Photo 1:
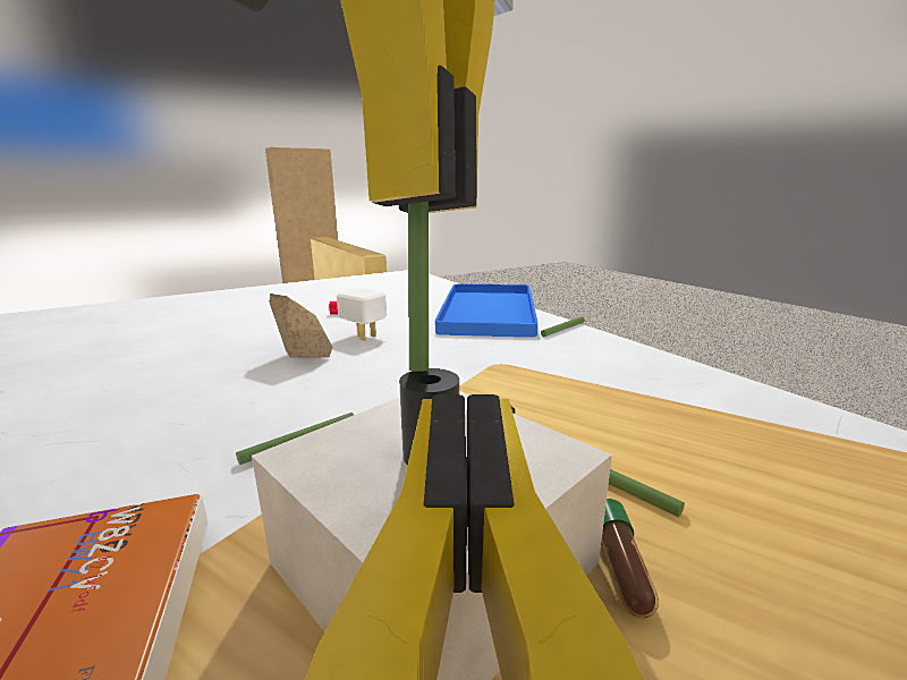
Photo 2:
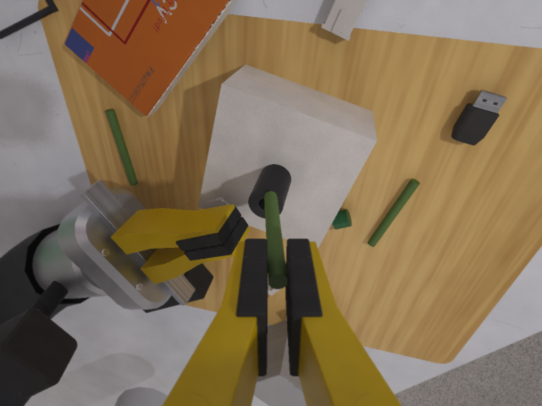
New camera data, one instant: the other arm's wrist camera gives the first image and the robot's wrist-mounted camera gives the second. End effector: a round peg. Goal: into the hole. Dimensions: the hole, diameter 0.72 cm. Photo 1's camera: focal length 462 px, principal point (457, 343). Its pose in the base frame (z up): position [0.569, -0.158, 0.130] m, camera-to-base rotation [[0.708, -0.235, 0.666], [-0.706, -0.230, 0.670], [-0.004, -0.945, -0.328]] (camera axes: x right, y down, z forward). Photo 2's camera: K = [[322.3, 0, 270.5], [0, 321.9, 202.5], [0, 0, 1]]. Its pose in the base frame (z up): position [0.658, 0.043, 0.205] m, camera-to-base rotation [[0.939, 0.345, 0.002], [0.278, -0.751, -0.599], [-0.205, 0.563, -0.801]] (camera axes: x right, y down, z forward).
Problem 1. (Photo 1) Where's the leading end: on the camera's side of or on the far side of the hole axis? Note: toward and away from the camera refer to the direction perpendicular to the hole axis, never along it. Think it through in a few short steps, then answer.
Photo 1: leading end at (418, 369), hole at (429, 379)
Photo 2: leading end at (270, 196), hole at (265, 204)
Let g be the gap along the axis, d the offset away from photo 1's camera, and s the offset to the right in photo 1
s ≈ -3.3 mm
In photo 1 it looks 3.1 mm out along the axis: 0.92 g + 0.4 d = 3.1
In photo 2 it looks -4.5 mm out along the axis: 0.61 g - 0.62 d + 0.5 s = -4.5
Solving: g = 1.0 mm, d = 5.5 mm
So: far side
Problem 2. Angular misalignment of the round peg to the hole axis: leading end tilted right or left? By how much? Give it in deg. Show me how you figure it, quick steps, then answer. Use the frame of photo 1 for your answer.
Leading end at (418, 369)
50 mm back along its center line: (418, 211)
If it were straight, that would be at (413, 207)
The difference has a component of 4.6 px right
At about 3.34 px/mm, that's 4.6 / 3.34 = 1.4 mm
Its rear end leans asin(1.4 / 50) = 2° that way, so its leading end points left
So: 2 degrees left
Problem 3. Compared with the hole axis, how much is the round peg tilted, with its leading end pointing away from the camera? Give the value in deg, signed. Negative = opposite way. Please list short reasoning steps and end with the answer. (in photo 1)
If it were straight, the round peg would be seen about 68° from end-on
It's seen about 83° from end-on
Its rear end leans 83 - 68 = 15° away from the camera, so its leading end points towards the camera
So: -15
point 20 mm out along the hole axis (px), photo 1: (427, 317)
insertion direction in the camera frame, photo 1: [0.00, 0.94, 0.33]
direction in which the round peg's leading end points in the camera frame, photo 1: [0.00, 1.00, 0.06]
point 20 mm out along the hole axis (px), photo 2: (256, 228)
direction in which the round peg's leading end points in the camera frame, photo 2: [-0.04, -0.47, 0.88]
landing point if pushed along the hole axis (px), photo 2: (271, 195)
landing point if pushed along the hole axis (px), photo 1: (418, 372)
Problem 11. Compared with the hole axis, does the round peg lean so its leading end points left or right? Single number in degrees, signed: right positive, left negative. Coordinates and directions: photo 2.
-11
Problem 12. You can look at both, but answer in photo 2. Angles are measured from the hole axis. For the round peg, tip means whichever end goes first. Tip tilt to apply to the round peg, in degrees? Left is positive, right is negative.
-11°
